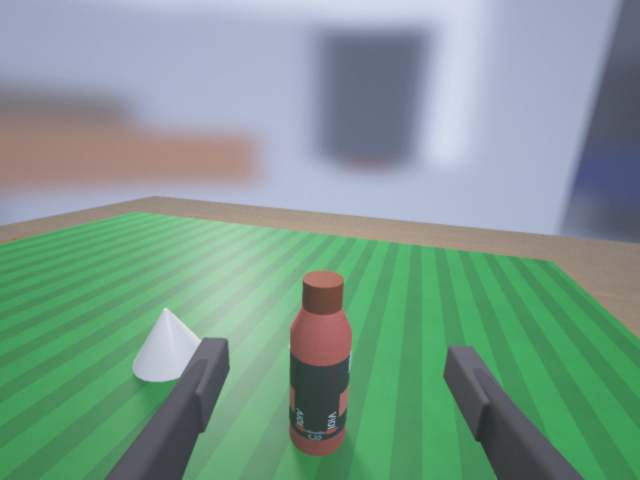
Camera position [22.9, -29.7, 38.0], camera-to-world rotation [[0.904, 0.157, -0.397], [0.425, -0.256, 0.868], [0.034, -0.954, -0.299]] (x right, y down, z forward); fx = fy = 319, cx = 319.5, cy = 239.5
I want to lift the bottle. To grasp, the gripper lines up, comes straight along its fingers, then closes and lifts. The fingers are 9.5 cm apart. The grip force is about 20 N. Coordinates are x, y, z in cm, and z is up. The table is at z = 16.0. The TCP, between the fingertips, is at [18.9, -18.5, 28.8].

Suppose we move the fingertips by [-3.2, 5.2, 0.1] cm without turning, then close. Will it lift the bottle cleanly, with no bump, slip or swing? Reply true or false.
false

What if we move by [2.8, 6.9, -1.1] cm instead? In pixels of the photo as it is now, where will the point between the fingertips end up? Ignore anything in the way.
[423, 321]

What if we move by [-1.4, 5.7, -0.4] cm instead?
[350, 303]
